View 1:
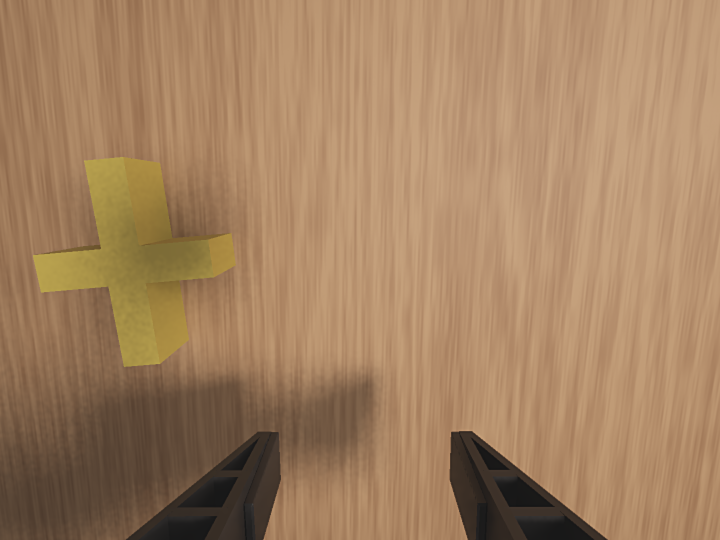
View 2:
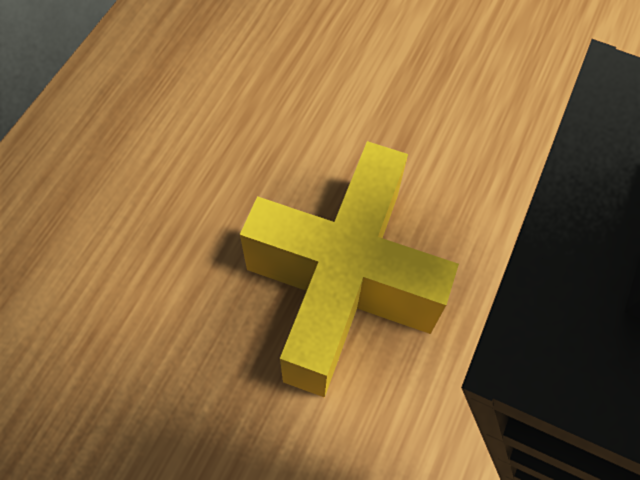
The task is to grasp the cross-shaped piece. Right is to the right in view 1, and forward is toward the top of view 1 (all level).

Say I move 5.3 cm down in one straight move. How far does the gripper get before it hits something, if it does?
All the way
